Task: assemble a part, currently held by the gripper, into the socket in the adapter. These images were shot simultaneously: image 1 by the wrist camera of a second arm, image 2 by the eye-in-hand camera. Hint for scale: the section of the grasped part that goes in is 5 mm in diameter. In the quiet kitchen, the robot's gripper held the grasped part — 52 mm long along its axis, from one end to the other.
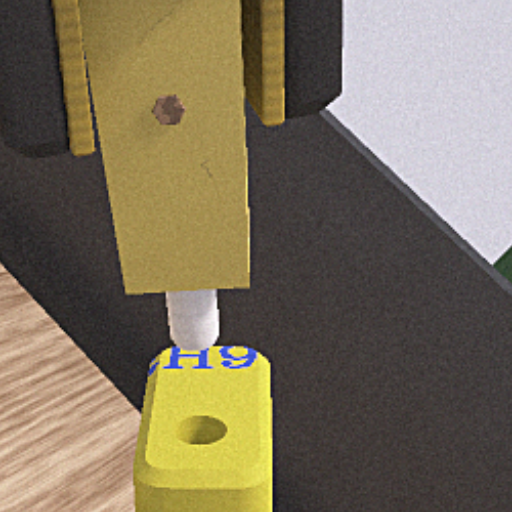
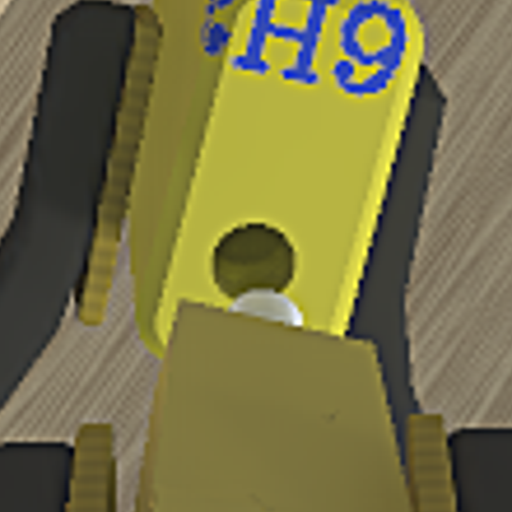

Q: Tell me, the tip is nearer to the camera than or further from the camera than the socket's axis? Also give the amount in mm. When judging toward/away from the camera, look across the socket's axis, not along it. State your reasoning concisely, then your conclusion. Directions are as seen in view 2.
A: View 2: tip at (262, 321), socket at (253, 264)
View 1: tip at (195, 341), socket at (200, 429)
Let g be the gap along the axis, d the offset away from view 2's camera, and s the offset to the right in view 2
s ≈ -0.2 mm
In view 2 it looks 3.7 mm out along the axis: 0.37 g + 0.93 d = 3.7
In view 1 it looks 9.0 mm out along the axis: 0.84 g - 0.5 d + 0.21 s = 9.0
Solving: g = 10.6 mm, d = -0.2 mm
=> Nearer, 0.2 mm

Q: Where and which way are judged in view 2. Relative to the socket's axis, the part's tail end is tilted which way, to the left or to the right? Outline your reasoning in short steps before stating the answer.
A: Tip at (262, 321)
20 mm back along its center line: (265, 461)
If it were straight, that would be at (290, 459)
The difference has a component of 25.6 px to the left
At about 18.0 px/mm, that's 25.6 / 18.0 = 1.4 mm
Its tail end leans asin(1.4 / 20) = 4° that way, so its tip points to the right
=> Left

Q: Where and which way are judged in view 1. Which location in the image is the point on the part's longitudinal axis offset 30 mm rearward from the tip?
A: (167, 54)

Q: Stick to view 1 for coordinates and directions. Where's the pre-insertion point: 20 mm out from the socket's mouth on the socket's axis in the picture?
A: (197, 258)

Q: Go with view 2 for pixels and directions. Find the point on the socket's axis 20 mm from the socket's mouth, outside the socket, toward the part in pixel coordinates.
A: (279, 385)

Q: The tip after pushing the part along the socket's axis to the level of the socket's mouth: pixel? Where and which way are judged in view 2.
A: (249, 261)

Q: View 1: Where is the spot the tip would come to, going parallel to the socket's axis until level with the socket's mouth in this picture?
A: (197, 429)
